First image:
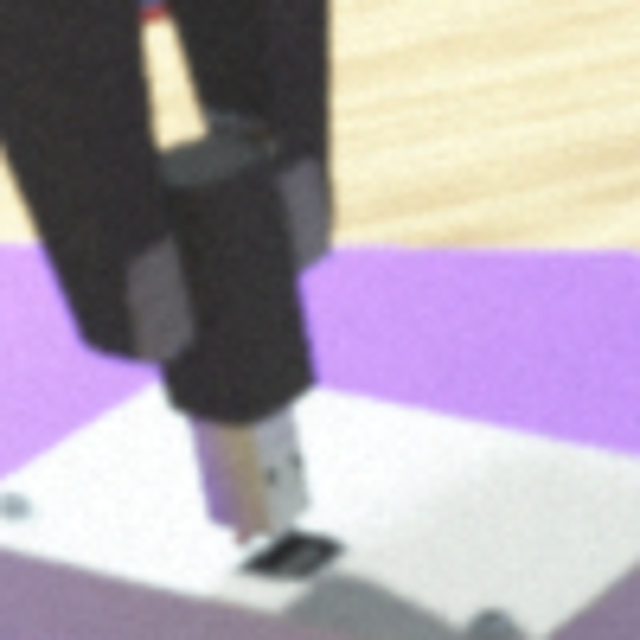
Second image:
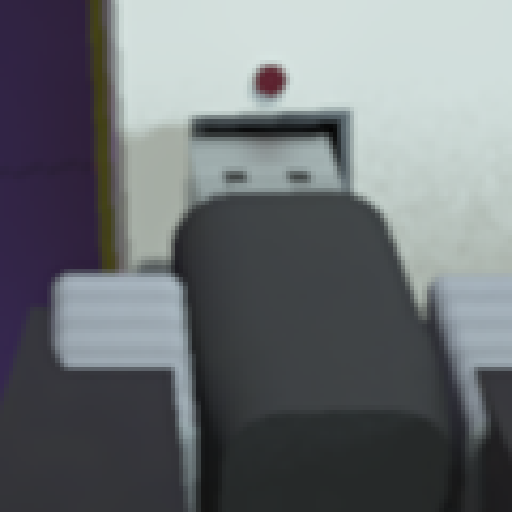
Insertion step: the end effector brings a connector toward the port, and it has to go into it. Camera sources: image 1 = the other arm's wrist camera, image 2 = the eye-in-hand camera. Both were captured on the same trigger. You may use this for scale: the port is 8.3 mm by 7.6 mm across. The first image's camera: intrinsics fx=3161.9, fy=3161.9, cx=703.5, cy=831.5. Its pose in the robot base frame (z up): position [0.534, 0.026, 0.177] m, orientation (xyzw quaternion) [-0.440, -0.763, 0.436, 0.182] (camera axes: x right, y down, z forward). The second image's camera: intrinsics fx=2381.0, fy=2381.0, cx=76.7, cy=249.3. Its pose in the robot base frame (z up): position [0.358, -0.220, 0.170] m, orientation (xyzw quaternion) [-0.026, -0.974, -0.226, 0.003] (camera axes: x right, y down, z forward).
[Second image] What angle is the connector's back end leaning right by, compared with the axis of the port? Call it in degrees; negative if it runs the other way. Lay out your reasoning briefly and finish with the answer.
Tip at (254, 194)
30 mm back along its center line: (321, 459)
If it were straight, that would be at (308, 462)
The difference has a component of 13.6 px right
At about 21.39 px/mm, that's 13.6 / 21.39 = 0.6 mm
Its back end leans asin(0.6 / 30) = 1° that way, so its tip points left
=> 1

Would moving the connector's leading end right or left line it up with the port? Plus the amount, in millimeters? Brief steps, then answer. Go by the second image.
Tip at (254, 194), port at (271, 180)
Gap along the axis ≈ 4.6 mm
Pushed straight in, it lands at (248, 162)
Its miss has a component of 19.6 px left
Scale that way ≈ 16.7 px/mm
Offset = 19.6 / 16.7 = 1.2 mm
=> Right, 1.2 mm

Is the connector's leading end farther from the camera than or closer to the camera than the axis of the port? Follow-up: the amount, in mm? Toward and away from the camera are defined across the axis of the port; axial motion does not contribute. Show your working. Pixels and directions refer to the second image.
The second image: tip at (254, 194), port at (271, 180)
The first image: tip at (265, 517), port at (294, 556)
Let g be the gap along the axis, d the offset away from the second image's camera, and s the offset to the right in the second image
s ≈ -1.2 mm
In the second image it looks 0.6 mm out along the axis: 0.42 g + 0.91 d + 0.01 s = 0.6
In the first image it looks 4.0 mm out along the axis: 0.89 g - 0.26 d + 0.38 s = 4.0
Solving: g = 4.6 mm, d = -1.4 mm
=> Closer, 1.4 mm

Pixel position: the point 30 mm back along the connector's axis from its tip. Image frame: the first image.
(206, 209)

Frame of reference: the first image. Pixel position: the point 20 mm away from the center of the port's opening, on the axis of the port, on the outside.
(255, 360)

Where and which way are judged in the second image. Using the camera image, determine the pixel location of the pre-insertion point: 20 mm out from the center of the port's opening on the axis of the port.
(306, 337)

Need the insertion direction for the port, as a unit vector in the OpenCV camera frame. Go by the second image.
[-0.02, -0.44, 0.90]

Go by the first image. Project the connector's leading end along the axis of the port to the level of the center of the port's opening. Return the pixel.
(274, 560)
